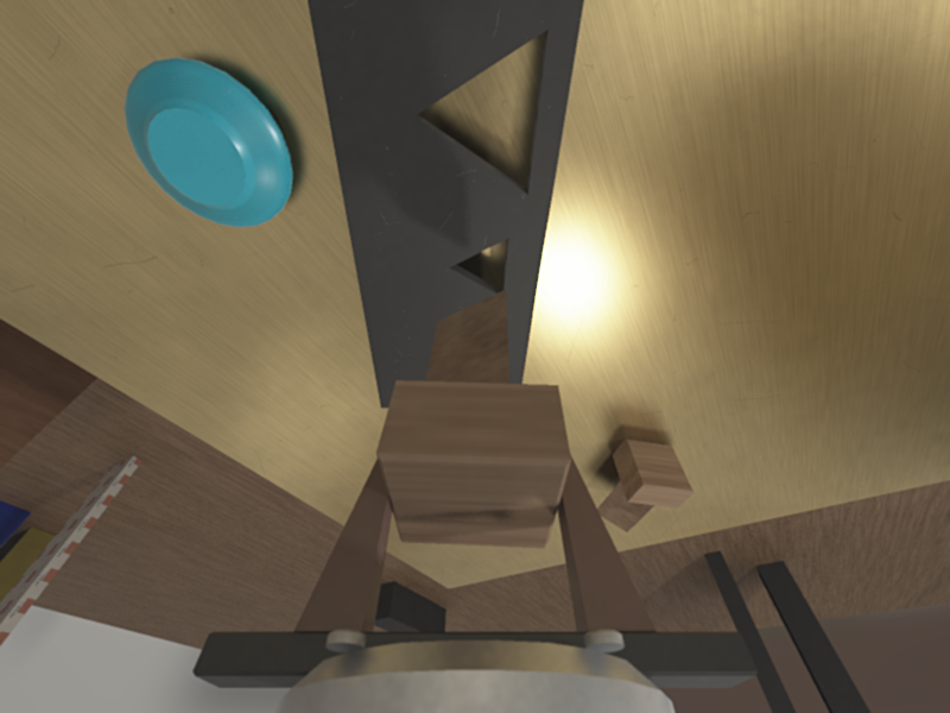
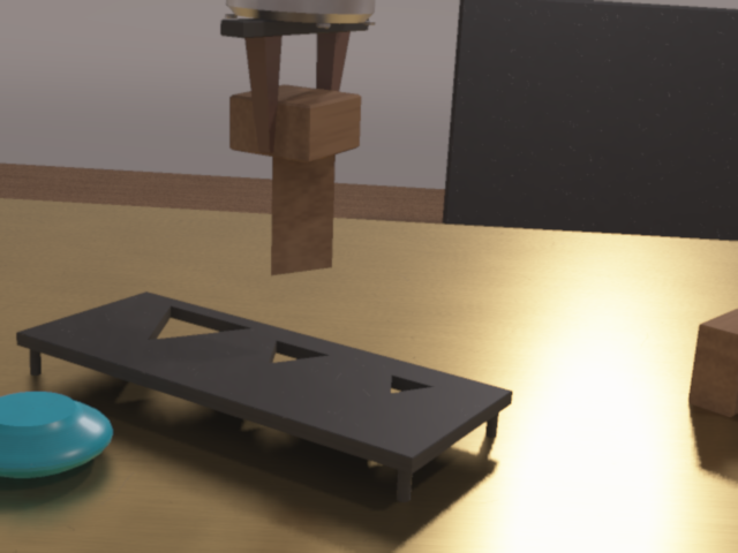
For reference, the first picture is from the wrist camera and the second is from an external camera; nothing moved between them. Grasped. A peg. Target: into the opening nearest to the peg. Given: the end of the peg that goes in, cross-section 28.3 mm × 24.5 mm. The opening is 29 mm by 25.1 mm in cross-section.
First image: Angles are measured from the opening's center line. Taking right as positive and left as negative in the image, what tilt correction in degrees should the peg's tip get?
-2.3°
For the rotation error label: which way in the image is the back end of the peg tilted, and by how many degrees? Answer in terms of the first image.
Left, 2.3°
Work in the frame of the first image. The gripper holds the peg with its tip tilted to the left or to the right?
The tip is tilted to the right.
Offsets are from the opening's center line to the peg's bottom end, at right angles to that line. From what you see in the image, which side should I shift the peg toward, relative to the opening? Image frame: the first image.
The right
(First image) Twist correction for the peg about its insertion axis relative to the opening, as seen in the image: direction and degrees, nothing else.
clockwise 2.1°
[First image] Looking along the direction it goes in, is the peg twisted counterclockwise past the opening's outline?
Yes.
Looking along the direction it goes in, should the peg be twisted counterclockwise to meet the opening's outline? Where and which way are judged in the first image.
No.
